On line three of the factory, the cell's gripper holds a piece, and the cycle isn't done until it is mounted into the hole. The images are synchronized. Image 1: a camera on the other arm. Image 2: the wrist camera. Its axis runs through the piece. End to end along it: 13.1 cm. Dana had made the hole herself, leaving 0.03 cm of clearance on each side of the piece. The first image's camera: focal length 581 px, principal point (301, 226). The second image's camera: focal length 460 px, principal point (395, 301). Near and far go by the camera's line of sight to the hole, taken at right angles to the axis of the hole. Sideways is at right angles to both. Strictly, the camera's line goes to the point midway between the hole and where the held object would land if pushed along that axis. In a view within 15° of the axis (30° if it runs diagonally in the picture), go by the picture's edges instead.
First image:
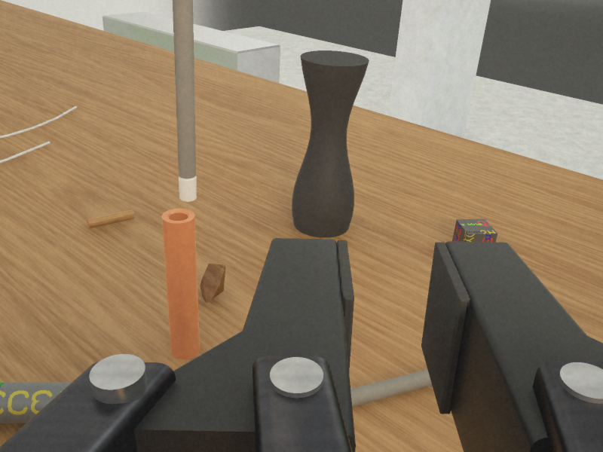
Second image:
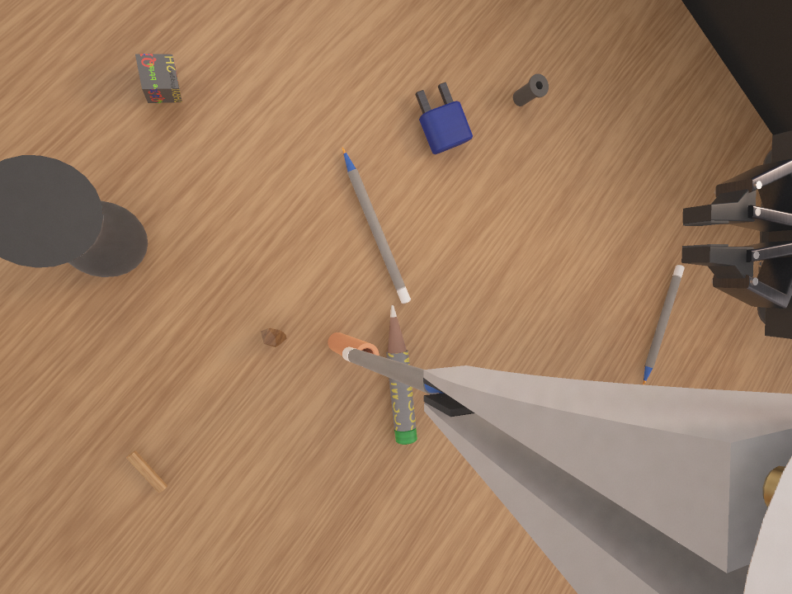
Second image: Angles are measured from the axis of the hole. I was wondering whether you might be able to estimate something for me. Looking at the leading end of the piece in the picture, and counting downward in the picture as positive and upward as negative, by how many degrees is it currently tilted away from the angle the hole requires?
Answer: +2°
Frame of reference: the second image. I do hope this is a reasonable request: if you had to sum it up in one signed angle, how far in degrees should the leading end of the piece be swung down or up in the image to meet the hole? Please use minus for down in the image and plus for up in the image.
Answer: +2°
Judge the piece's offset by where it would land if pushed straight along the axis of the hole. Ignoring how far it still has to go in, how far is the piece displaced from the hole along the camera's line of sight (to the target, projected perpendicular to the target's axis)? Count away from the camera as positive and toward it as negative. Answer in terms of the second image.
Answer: -12.1 mm
